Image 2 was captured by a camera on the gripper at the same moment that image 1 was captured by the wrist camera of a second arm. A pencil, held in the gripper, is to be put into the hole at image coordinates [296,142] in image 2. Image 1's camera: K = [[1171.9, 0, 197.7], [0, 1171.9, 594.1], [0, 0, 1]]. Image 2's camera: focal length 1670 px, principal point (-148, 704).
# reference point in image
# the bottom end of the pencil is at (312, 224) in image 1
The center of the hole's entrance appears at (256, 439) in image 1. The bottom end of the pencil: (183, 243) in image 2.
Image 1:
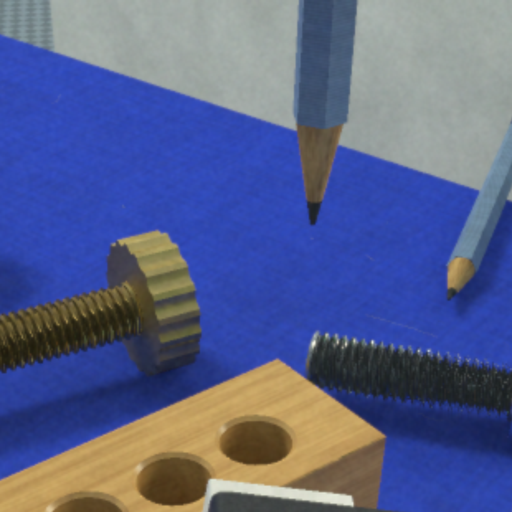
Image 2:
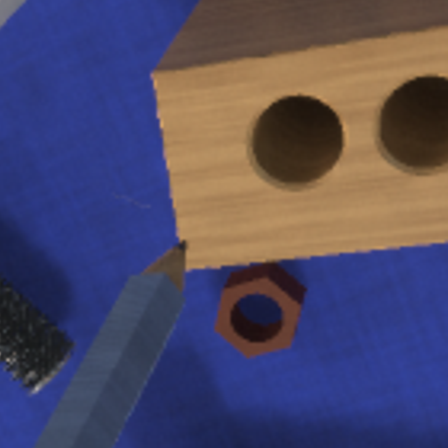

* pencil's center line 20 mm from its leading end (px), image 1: (320, 111)
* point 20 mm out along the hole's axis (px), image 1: (258, 357)
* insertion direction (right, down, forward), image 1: [0.01, 0.71, 0.71]
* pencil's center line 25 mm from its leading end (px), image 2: (141, 321)
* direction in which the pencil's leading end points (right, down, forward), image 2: [0.37, -0.63, 0.69]
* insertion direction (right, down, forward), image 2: [0.35, -0.61, 0.71]
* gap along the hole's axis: 46 mm
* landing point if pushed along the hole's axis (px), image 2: (240, 130)
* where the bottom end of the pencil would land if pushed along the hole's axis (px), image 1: (299, 431)
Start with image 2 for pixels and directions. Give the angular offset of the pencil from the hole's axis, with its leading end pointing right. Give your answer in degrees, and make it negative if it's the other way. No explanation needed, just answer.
1
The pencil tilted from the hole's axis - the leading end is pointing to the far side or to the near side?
near side
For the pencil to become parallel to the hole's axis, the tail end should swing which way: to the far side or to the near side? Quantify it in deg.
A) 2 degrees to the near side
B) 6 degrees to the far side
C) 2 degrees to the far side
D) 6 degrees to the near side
A
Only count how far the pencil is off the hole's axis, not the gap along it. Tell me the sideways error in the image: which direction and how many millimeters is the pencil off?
Left, 9 mm
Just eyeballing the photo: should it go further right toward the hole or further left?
It should go further right.
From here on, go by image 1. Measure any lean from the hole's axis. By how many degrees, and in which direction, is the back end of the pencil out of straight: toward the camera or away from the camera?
2°, away from the camera
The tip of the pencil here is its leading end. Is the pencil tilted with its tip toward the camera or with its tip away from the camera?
It's tilted 2° with its tip toward the camera.
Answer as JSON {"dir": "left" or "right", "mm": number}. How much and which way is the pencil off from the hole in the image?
{"dir": "right", "mm": 9}
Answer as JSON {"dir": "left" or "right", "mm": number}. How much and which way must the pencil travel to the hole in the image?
{"dir": "left", "mm": 9}
